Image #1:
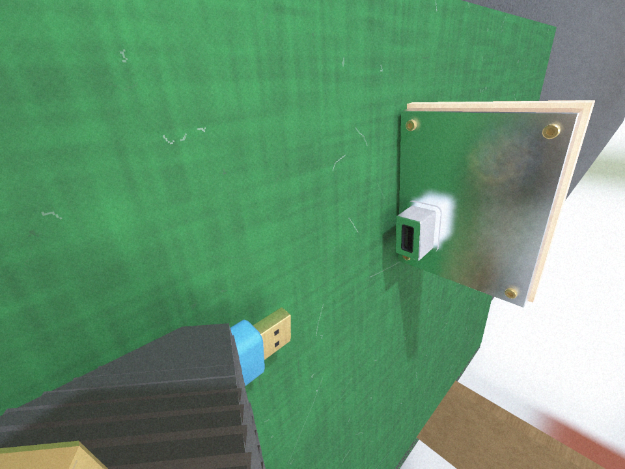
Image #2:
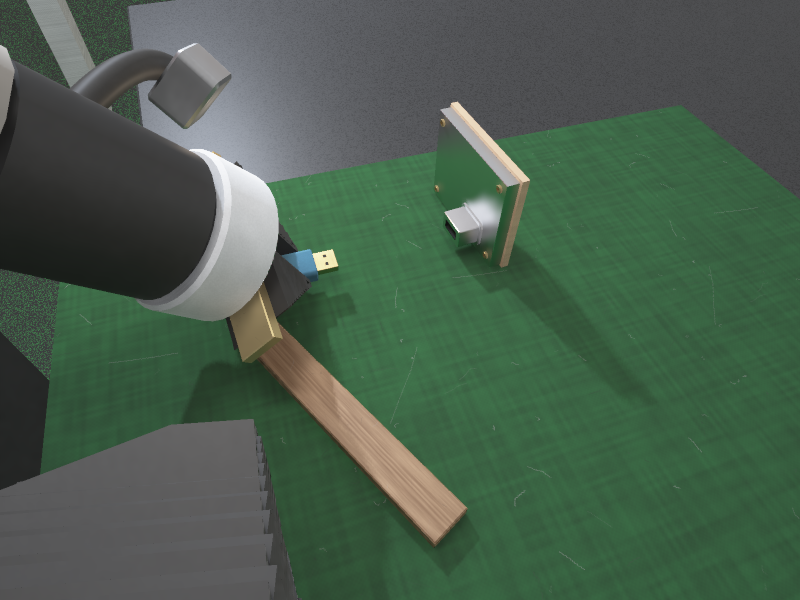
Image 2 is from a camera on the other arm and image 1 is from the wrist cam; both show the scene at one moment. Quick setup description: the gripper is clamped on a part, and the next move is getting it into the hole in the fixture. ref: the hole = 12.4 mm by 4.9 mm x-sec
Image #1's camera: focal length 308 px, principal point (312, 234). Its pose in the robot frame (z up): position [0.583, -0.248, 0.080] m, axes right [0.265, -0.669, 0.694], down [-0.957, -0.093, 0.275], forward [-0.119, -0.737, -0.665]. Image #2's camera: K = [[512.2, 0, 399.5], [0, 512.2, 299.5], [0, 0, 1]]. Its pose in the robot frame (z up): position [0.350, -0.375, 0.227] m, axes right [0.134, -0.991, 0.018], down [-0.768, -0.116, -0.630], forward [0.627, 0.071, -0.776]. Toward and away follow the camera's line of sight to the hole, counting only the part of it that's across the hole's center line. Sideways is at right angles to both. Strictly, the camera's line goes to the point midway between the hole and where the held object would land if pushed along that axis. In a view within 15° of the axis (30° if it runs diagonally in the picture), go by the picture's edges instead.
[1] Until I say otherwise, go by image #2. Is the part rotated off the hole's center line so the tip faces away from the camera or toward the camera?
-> toward
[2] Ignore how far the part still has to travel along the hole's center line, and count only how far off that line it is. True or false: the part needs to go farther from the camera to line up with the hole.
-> False
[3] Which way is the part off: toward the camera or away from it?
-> Away from the camera, 2.5 mm.
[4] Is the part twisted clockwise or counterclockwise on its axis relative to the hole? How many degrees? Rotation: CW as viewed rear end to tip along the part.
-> clockwise, 9°
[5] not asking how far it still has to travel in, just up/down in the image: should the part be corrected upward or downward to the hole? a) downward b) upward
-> a
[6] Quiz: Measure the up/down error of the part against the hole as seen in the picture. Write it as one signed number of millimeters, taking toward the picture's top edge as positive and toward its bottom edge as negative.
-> +1.7 mm
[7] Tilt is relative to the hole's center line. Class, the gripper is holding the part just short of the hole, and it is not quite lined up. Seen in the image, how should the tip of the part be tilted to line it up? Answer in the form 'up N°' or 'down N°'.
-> up 3°
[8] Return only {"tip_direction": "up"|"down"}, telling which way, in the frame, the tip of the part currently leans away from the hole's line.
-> {"tip_direction": "down"}
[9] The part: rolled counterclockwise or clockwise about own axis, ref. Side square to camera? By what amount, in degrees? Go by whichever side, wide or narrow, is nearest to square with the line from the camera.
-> counterclockwise, 34°
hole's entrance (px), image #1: (407, 238)
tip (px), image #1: (286, 324)
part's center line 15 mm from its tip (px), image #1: (246, 351)
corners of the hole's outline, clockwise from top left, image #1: (402, 225), (412, 228), (411, 252), (402, 248)
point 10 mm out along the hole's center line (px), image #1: (395, 248)
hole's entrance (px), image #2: (450, 229)
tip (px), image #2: (335, 259)
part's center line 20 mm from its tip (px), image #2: (300, 267)
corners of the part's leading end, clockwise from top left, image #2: (332, 249), (338, 266), (338, 270), (333, 253)
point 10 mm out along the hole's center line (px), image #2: (435, 234)
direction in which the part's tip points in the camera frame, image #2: [0.95, -0.24, 0.22]
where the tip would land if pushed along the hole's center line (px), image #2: (448, 227)
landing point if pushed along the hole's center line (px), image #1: (406, 232)
